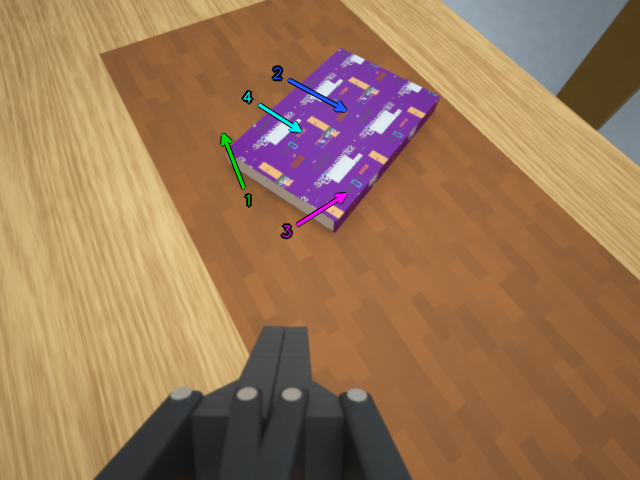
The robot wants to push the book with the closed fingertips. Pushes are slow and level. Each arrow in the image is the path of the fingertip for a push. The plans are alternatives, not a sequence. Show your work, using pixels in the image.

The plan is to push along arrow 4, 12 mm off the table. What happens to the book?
Center of mass: (338, 129)
Path: (259, 105) to (299, 130)
Looking along the push, its line passes 28 mm right of the center of mass.
Pushing on the right turns it counterclockwise.
Answer: It slides, and turns counterclockwise by about 20° (seen from above).

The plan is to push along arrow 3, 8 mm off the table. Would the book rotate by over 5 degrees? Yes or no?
Center of mass: (338, 129)
Path: (298, 224) to (344, 194)
Looking along the push, its line passes 66 mm right of the center of mass.
Pushing on the right turns it counterclockwise.
Answer: Yes
